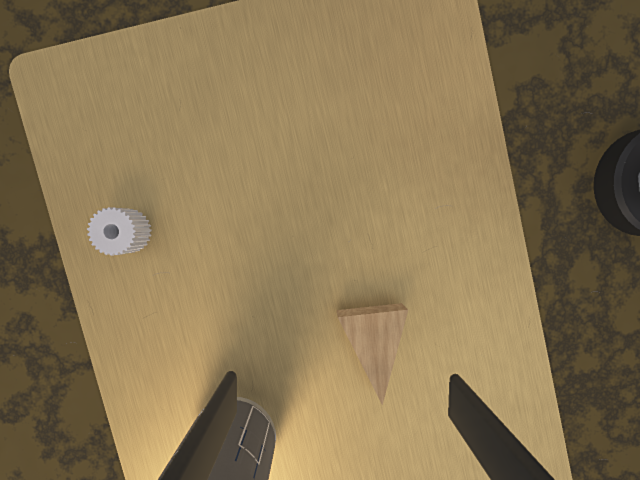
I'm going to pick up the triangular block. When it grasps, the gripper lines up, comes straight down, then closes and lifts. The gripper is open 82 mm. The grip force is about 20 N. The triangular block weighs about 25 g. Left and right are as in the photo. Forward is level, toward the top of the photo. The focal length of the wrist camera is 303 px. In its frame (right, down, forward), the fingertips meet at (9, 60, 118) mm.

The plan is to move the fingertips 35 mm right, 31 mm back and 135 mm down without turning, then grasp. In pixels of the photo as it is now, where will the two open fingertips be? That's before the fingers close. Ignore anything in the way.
(322, 338) and (420, 339)

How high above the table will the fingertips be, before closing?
7 mm

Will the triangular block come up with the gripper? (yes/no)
yes
